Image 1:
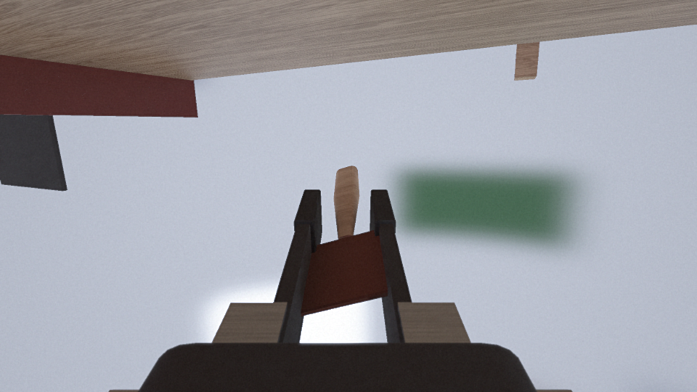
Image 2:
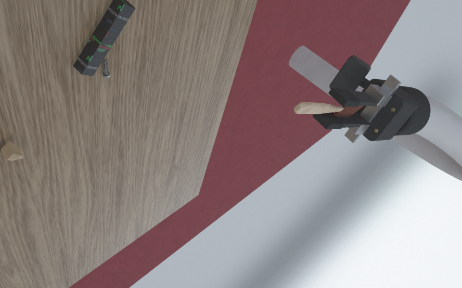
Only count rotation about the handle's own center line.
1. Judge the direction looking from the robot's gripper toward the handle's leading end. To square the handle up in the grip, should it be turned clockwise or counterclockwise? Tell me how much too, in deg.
17 degrees clockwise

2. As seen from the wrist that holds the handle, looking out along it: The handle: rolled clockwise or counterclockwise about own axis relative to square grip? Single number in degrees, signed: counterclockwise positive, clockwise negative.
17

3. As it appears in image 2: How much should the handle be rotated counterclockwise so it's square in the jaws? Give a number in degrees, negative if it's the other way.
17
